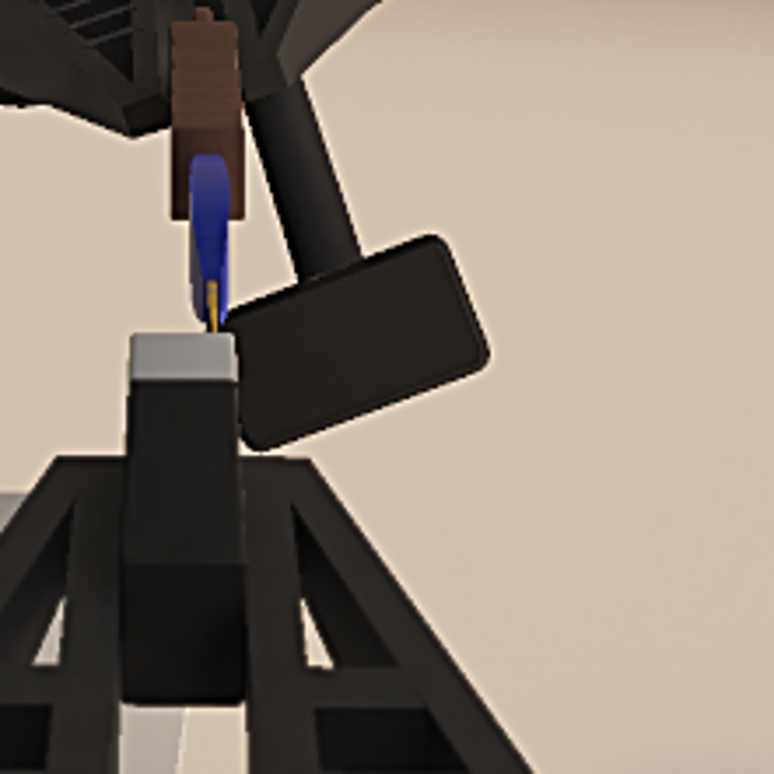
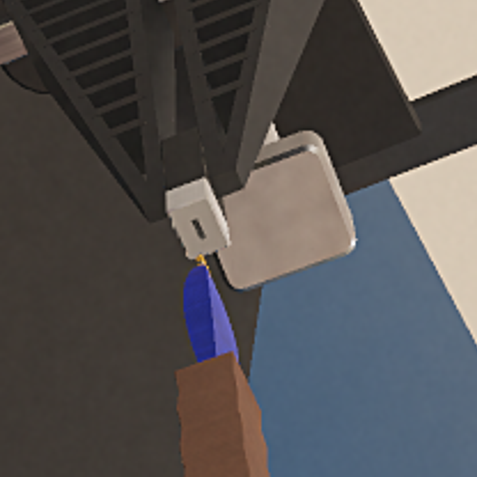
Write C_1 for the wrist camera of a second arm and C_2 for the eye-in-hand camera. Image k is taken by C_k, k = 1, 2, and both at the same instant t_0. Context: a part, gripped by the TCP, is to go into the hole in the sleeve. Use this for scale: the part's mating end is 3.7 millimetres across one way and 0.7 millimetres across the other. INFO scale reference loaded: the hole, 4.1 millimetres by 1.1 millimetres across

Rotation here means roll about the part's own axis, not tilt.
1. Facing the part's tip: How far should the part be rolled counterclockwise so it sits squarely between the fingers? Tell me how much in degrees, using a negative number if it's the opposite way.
19
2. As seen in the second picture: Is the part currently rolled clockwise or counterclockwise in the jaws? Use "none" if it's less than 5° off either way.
counterclockwise
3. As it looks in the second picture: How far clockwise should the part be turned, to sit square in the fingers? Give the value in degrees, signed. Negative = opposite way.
19
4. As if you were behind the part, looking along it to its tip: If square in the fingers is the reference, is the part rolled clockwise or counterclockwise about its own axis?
counterclockwise
